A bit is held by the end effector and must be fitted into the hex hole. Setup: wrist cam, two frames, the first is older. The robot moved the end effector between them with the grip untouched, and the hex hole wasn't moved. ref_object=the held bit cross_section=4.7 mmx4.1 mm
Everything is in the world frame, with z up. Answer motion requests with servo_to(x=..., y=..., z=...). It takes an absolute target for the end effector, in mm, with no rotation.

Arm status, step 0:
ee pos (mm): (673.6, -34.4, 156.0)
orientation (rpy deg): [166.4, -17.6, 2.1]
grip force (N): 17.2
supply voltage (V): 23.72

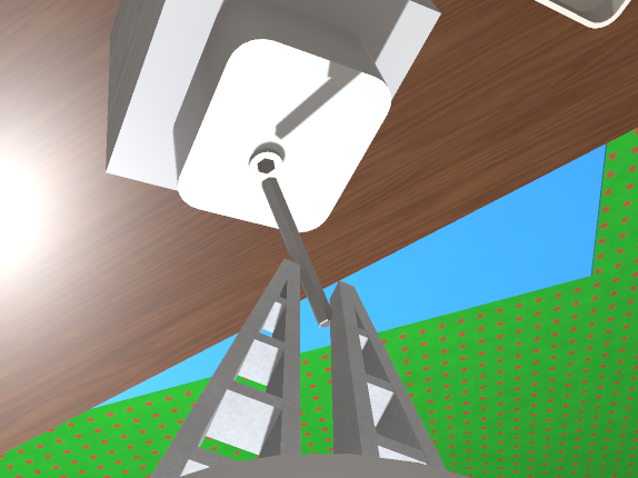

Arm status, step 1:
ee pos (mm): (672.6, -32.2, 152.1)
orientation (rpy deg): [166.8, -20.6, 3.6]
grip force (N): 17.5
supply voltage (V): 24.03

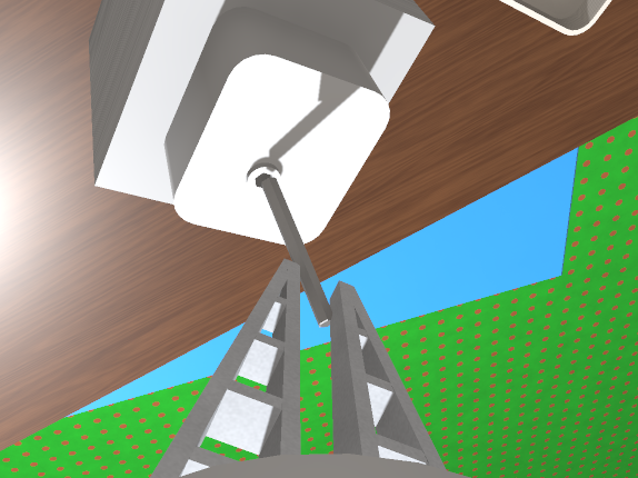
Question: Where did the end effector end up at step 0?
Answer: (673.6, -34.4, 156.0)

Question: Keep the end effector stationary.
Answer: servo_to(x=672.6, y=-32.2, z=152.1)
